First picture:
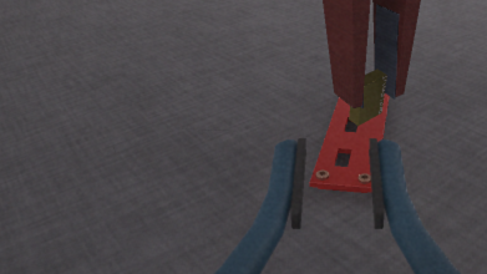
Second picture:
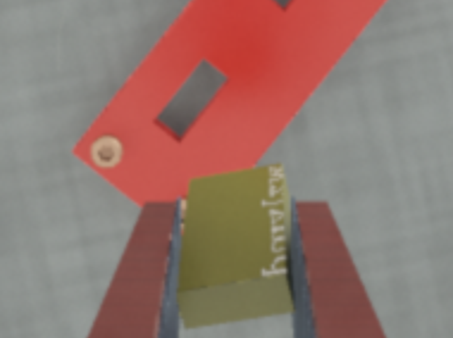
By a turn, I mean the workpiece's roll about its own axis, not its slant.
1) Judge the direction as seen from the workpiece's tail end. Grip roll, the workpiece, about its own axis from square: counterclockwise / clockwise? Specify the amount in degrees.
13° counterclockwise

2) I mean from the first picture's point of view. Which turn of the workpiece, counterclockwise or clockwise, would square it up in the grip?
clockwise

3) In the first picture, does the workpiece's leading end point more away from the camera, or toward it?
away

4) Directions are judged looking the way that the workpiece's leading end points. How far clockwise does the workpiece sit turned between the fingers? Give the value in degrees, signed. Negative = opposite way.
-13

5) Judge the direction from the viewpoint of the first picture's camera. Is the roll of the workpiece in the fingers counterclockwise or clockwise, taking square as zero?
counterclockwise
